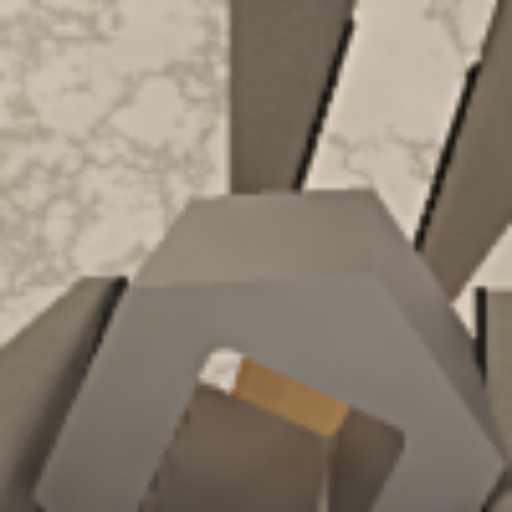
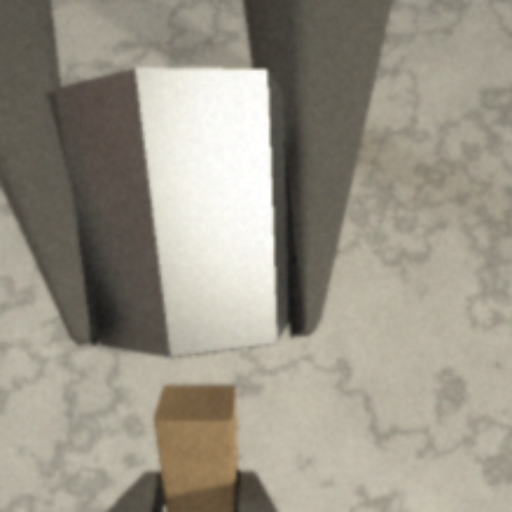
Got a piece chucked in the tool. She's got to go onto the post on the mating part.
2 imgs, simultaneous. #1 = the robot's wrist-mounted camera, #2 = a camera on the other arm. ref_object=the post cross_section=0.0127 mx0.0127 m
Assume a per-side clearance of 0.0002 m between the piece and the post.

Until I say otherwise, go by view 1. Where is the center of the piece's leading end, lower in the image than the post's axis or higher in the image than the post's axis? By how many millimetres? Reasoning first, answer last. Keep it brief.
Leading end at [296, 341], post at [308, 372]
Gap along the axis ≈ 13.1 mm
Pushed straight on, it lands at [302, 328]
Its miss has a component of 44.8 px toward the top of the picture
Scale that way ≈ 10.57 px/mm
Offset = 44.8 / 10.57 = 4.2 mm
Answer: 4.2 mm higher
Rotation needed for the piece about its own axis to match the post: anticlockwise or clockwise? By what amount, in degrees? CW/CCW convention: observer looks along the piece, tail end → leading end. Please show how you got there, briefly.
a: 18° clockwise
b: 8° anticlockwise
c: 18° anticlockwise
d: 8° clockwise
Across its leading end, its midline runs from [155, 276] to [430, 404]
Matched to the post, that would run from [148, 295] to [438, 386]
So it's rolled about 8° clockwise
Answer: b
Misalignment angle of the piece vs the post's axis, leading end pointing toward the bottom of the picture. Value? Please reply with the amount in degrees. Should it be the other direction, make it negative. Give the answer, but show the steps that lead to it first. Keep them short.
Leading end at [296, 341]
30 mm back along its center line: [270, 478]
If it were straight, that would be at [275, 390]
The difference has a component of 89.4 px toward the bottom of the picture
At about 16.0 px/mm, that's 89.4 / 16.0 = 5.6 mm
Its tail end leans asin(5.6 / 30) = 11° that way, so its leading end points toward the top of the picture
Answer: -11
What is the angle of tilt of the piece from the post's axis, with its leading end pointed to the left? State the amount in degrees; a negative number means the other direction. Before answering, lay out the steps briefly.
Leading end at [296, 341]
30 mm back along its center line: [270, 478]
If it were straight, that would be at [275, 390]
The difference has a component of 7.0 px to the left
At about 16.32 px/mm, that's 7.0 / 16.32 = 0.4 mm
Its tail end leans asin(0.4 / 30) = 1° that way, so its leading end points to the right
Answer: -1
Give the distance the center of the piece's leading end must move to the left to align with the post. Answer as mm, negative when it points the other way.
-0.5
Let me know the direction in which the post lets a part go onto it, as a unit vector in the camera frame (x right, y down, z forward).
[-0.06, -0.14, 0.99]
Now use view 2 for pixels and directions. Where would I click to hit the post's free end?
[196, 401]
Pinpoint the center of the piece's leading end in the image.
[199, 335]
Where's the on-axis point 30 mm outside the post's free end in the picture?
[179, 204]
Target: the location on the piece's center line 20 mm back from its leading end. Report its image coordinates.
[184, 182]
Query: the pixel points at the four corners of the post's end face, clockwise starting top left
[163, 384], [235, 384], [232, 420], [152, 420]
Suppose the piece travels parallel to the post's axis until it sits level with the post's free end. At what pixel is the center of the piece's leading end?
[205, 412]
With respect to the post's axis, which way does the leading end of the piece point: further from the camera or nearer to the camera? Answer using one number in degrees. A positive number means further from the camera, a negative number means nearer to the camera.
-11
